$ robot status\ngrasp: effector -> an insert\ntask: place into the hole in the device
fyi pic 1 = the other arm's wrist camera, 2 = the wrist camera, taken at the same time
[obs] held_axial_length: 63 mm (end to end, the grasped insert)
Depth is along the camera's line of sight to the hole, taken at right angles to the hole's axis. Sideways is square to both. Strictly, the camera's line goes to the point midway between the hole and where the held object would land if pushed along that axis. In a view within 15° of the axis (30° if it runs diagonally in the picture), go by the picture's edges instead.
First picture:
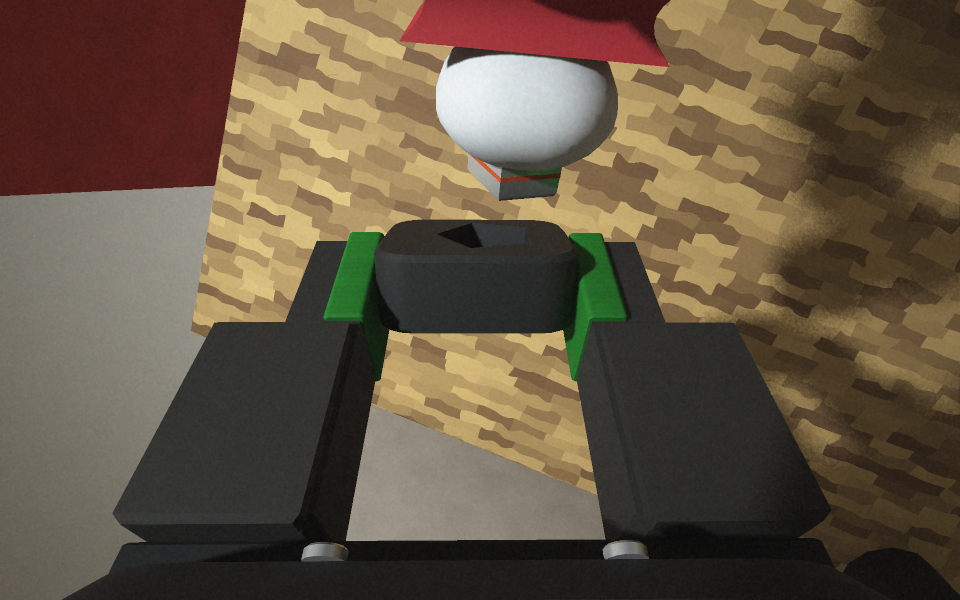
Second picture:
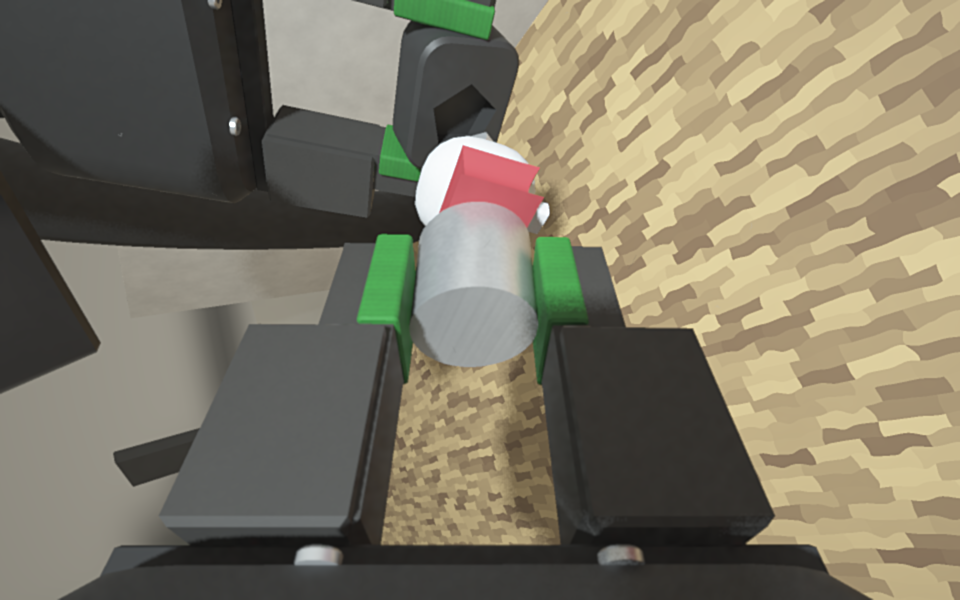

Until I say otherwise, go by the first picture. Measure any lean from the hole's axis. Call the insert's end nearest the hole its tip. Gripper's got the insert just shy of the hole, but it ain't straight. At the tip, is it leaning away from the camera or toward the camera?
Away
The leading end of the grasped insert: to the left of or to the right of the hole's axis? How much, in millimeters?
Right, 5.9 mm
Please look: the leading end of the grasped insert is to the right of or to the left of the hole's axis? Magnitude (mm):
Right, 5.9 mm
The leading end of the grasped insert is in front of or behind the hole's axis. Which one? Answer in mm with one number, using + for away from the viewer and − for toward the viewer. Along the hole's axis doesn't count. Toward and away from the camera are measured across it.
0.4
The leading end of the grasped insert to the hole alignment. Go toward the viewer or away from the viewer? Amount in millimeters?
Toward, 0.4 mm
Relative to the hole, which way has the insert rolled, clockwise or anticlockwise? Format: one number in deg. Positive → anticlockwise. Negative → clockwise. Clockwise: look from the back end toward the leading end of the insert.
-4
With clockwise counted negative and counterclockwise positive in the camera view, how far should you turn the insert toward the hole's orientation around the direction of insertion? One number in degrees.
+4°
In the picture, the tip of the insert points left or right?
left
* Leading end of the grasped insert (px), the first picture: (515, 177)
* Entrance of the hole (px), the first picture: (487, 234)
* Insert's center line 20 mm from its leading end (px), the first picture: (528, 78)
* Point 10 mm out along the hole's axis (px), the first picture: (487, 188)
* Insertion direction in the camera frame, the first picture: [-0.01, 0.92, 0.39]
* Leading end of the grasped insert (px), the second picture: (475, 159)
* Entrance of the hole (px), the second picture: (463, 119)
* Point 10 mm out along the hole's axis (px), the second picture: (476, 138)
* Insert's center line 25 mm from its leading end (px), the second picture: (474, 214)
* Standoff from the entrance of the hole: 12.3 mm
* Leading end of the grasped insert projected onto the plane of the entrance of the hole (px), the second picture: (459, 137)
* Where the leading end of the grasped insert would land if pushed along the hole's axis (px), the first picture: (513, 234)
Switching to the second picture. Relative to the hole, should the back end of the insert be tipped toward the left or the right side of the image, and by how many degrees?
Toward the right side, 19 degrees
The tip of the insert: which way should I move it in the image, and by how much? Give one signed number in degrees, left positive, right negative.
19°
